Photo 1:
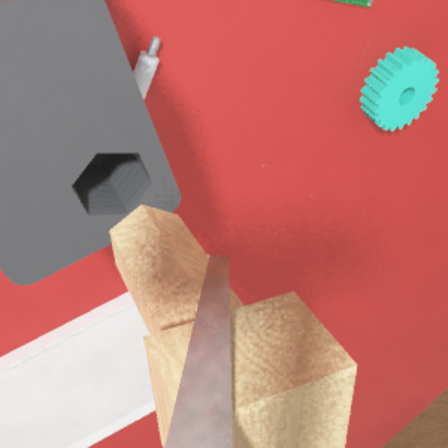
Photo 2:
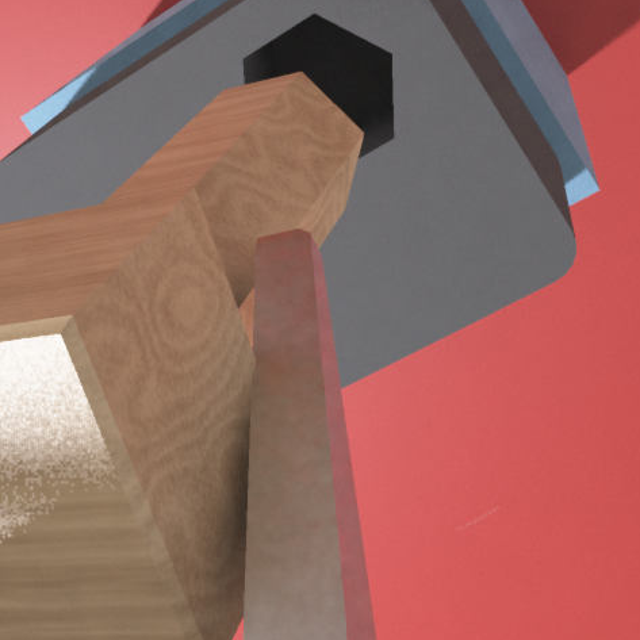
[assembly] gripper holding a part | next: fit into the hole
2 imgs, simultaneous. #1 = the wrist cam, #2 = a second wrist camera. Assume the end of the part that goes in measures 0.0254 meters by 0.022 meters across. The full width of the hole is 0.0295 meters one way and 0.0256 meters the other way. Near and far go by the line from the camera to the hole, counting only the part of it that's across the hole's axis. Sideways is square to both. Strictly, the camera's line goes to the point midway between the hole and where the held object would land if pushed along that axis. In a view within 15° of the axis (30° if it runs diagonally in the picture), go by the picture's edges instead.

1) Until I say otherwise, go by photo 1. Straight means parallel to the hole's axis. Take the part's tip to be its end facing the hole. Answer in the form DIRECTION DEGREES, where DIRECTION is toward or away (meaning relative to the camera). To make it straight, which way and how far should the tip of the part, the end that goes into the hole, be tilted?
toward 11

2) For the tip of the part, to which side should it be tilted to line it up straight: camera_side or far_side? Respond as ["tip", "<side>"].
["tip", "camera_side"]

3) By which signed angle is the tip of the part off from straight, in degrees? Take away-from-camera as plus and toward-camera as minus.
+11°

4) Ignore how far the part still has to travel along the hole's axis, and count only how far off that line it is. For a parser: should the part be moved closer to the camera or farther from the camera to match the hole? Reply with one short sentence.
It should be moved farther from the camera.

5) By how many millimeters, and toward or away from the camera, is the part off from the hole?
0.9 mm toward the camera.

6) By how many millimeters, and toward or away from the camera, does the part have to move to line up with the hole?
0.9 mm away from the camera.

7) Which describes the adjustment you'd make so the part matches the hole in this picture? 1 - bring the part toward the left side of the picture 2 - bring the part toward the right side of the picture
1

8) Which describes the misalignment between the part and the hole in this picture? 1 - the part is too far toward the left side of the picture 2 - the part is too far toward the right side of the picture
2

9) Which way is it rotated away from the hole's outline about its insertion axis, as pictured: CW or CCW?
CW
